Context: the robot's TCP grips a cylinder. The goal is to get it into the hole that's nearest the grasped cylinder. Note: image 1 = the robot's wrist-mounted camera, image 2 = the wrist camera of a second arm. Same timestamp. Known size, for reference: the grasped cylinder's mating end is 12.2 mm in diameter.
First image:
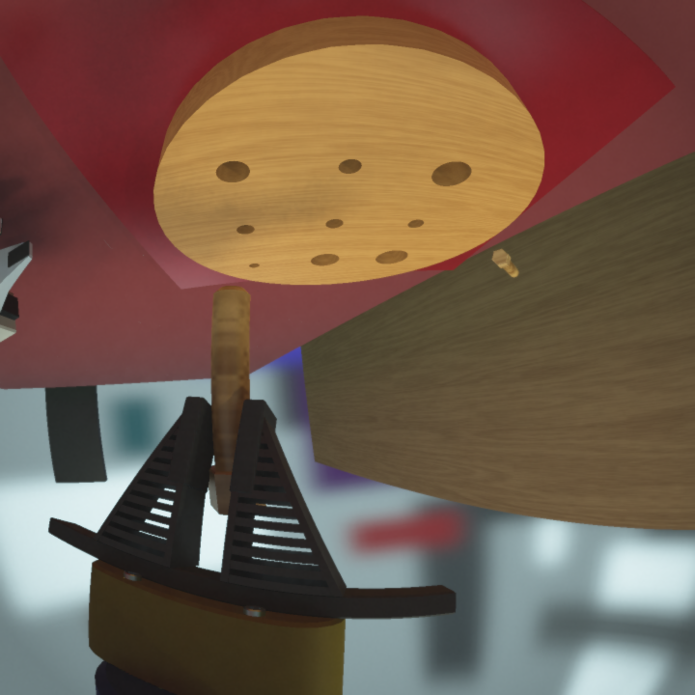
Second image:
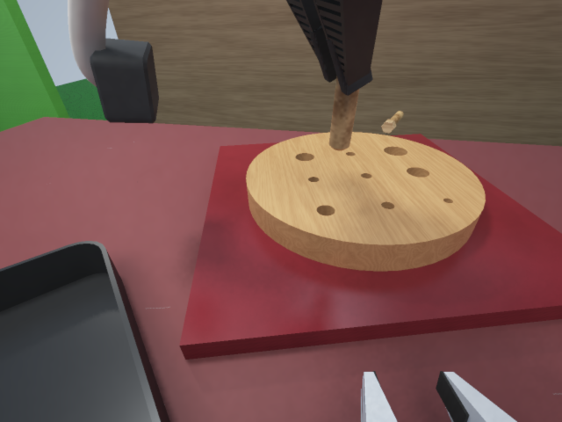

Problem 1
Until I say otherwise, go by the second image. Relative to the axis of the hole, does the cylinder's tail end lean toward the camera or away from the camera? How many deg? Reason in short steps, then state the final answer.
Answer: Tip at (338, 147)
20 mm back along its center line: (343, 113)
If it were straight, that would be at (342, 112)
The difference has a component of 0.8 px toward the camera
At about 0.54 px/mm, that's 0.8 / 0.54 = 1.5 mm
Its tail end leans asin(1.5 / 20) = 4° that way, so its tip points away from the camera
Answer: toward, 4 deg
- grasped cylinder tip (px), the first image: (232, 289)
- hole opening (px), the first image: (232, 172)
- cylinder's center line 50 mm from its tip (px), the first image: (232, 448)
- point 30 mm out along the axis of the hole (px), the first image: (230, 241)
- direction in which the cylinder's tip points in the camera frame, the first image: [-0.04, -0.99, 0.13]
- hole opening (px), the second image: (325, 210)
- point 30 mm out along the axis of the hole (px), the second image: (328, 170)
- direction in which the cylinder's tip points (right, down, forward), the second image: [0.00, 0.77, 0.64]
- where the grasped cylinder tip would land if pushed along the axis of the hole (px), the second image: (332, 210)
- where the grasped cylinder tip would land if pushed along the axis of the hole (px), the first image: (233, 180)
